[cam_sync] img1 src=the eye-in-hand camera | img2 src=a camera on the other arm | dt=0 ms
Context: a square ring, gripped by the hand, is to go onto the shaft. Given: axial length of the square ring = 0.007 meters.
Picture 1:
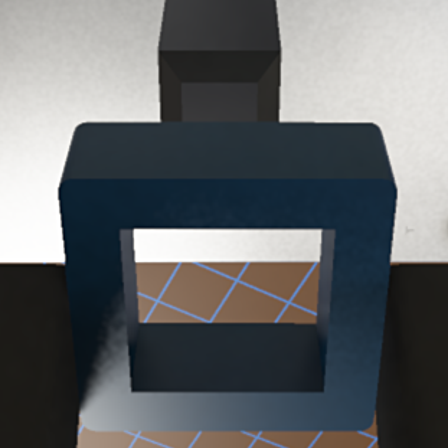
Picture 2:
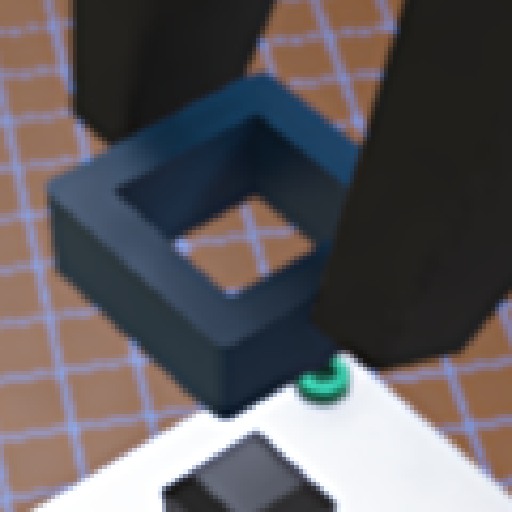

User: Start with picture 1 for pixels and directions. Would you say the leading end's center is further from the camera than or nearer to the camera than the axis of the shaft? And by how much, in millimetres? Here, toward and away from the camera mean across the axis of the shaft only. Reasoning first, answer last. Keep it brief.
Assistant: Picture 1: leading end at x=227, y=249, shaft at x=219, y=117
Picture 2: leading end at x=243, y=283, shaft at x=248, y=477
Let g be the gap along the axis, d the offset away from picture 1's camera, and s the offset to the right in picture 1
s ≈ 0.7 mm
In picture 1 it looks 8.9 mm out along the axis: 0.44 g + 0.9 d - 0.01 s = 8.9
In picture 2 it looks 13.5 mm out along the axis: 0.65 g + 0.48 d + 0.59 s = 13.5
Solving: g = 20.1 mm, d = 0.1 mm
So: 0.1 mm further

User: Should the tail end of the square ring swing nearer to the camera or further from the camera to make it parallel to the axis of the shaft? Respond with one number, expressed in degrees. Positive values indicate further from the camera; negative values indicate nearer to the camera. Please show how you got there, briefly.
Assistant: Leading end at x=227, y=249
10 mm back along its center line: x=227, y=341
If it were straight, that would be at x=227, y=341
The difference has a component of 0.3 px further from the camera
At about 13.11 px/mm, that's 0.3 / 13.11 = 0.0 mm
Its tail end leans asin(0.0 / 10) = 0° that way
So: 0

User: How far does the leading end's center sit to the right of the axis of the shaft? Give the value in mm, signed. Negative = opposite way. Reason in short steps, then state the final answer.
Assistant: Leading end at x=227, y=249, shaft at x=219, y=117
Gap along the axis ≈ 19.9 mm
Pushed straight on, it lands at x=227, y=118
Its miss has a component of 8.3 px to the right
Scale that way ≈ 11.9 px/mm
Offset = 8.3 / 11.9 = 0.7 mm
So: +0.7

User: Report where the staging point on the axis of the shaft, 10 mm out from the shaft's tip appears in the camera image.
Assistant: x=218, y=175

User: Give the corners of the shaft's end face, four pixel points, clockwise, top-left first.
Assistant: x=181, y=82, x=257, y=82, x=256, y=150, x=183, y=150

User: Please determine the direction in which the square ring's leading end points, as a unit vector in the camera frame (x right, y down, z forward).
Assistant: [0.00, -0.55, 0.83]

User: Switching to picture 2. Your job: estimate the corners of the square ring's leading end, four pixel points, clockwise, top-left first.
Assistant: x=49, y=268, x=262, y=152, x=439, y=299, x=223, y=431

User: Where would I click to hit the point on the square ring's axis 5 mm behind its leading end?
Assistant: x=244, y=228

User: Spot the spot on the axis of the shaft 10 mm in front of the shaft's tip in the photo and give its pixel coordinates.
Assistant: x=248, y=389

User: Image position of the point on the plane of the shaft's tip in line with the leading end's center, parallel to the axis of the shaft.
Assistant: x=244, y=471

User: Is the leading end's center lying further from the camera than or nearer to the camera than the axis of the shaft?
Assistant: Further

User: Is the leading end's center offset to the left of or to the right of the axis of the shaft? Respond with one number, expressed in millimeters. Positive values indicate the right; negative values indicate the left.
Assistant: -0.3
